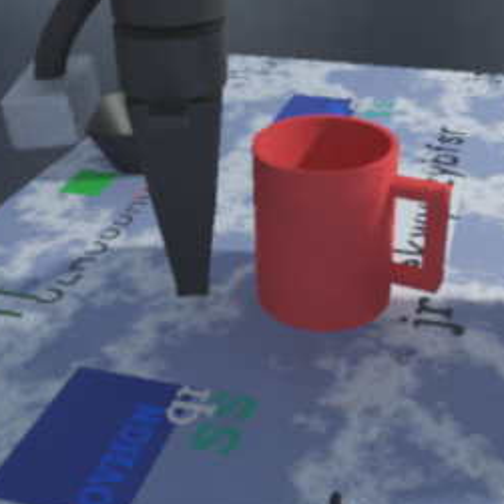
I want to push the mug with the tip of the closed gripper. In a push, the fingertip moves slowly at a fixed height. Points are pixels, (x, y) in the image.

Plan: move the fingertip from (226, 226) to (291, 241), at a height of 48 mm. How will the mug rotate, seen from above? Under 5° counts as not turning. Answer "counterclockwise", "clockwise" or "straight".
counterclockwise
